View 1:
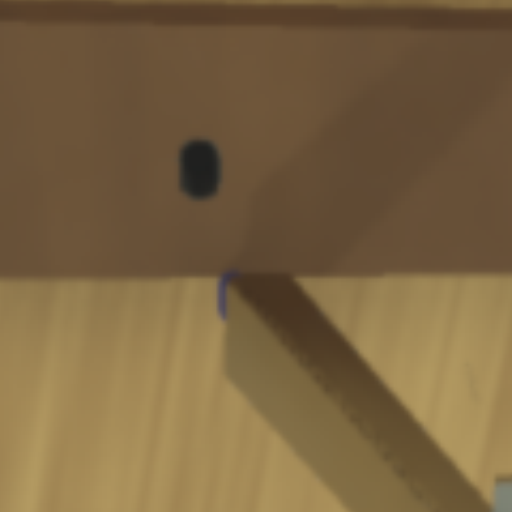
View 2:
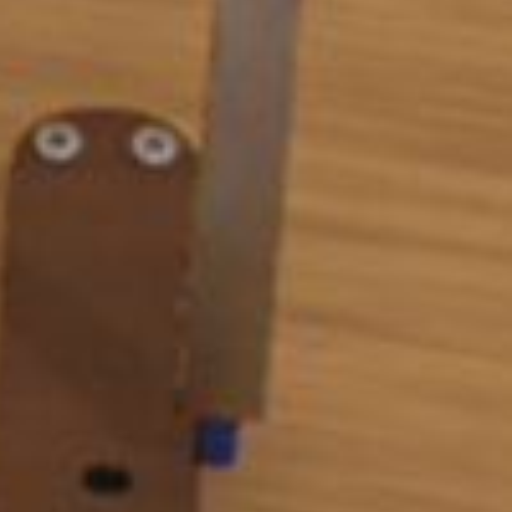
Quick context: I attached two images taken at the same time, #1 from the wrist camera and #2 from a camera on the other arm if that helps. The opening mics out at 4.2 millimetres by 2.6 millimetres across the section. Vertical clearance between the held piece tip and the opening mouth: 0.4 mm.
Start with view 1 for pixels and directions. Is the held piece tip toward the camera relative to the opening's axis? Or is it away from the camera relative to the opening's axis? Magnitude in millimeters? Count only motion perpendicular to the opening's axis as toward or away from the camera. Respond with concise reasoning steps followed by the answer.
View 1: leading end at [231, 295], opening at [199, 169]
View 2: leading end at [214, 459], opening at [107, 479]
Let g be the gap along the axis, d the offset away from view 1's camera, and s the offset to the right in view 1
s ≈ 0.9 mm
In view 1 it looks 8.9 mm out along the axis: 0.26 g + 0.97 d - 0.01 s = 8.9
In view 2 it looks 1.8 mm out along the axis: 0.53 g + 0.09 d + 0.84 s = 1.8
Solving: g = 0.4 mm, d = 9.1 mm
Answer: 9.1 mm away
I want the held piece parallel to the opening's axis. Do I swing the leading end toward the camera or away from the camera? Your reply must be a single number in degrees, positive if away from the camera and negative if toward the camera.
2
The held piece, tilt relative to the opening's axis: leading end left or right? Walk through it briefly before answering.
Leading end at [231, 295]
30 mm back along its center line: [374, 456]
If it were straight, that would be at [255, 460]
The difference has a component of 119.2 px right
At about 17.57 px/mm, that's 119.2 / 17.57 = 6.8 mm
Its back end leans asin(6.8 / 30) = 13° that way, so its leading end points left
Answer: left
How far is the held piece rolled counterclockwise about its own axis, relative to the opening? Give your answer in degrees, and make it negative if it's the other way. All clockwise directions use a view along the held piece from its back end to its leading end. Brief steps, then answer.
Across its leading end, its midline runs from [216, 295] to [245, 294]
Matched to the opening, that would run from [216, 296] to [245, 293]
So it's rolled about 2° clockwise
Answer: -2
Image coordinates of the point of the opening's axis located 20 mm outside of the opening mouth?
[210, 256]
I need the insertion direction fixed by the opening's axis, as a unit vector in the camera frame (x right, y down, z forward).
[-0.22, -0.33, 0.92]
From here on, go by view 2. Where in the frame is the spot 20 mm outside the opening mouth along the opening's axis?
[107, 332]
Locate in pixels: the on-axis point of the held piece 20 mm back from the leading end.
[232, 267]
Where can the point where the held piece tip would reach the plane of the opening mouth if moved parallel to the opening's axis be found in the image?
[214, 461]
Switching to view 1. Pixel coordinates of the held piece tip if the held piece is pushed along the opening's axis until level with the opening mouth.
[230, 293]
